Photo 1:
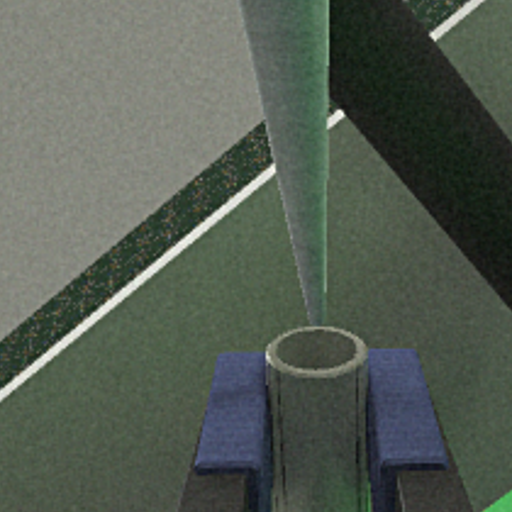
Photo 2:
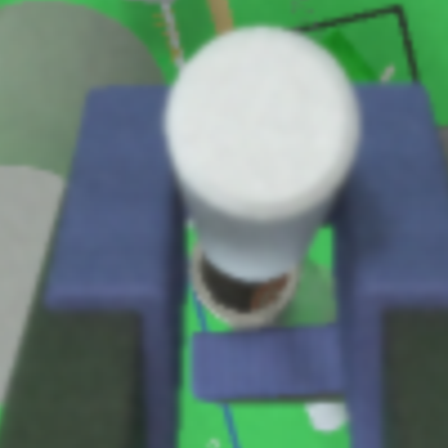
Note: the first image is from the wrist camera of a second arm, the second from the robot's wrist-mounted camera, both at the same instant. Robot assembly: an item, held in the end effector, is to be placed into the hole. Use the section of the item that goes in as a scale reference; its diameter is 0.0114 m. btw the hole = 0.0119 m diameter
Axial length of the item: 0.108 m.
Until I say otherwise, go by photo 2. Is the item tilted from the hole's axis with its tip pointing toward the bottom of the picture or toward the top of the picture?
Up
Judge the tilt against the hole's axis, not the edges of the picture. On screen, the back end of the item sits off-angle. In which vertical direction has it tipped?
Down
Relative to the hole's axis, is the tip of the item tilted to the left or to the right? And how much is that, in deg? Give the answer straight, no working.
Left, 7.9°
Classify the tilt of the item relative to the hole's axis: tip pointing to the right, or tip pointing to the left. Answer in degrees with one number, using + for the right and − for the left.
-7.9
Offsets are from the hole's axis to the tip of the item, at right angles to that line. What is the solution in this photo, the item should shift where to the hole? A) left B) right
A
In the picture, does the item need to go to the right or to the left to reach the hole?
It needs to go to the left.
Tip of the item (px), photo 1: (317, 321)
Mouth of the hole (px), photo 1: (316, 348)
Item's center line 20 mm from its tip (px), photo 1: (304, 197)
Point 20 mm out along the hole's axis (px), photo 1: (311, 220)
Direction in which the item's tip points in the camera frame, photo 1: [0.11, 0.89, 0.43]
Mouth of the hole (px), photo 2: (245, 265)
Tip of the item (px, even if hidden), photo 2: (251, 256)
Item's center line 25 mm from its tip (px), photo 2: (253, 237)
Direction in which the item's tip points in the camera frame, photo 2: [0.04, 0.35, 0.94]
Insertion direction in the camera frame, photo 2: [0.18, 0.39, 0.90]
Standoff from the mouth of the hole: 5.2 mm
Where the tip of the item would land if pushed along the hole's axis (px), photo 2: (257, 261)
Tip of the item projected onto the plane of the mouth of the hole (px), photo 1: (318, 354)
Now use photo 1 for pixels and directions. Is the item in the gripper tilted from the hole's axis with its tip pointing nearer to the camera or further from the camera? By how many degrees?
Further, 7.8°
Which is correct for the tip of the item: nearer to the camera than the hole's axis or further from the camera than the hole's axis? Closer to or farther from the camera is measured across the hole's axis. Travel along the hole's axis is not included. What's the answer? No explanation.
Nearer
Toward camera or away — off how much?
1.6 mm toward the camera.
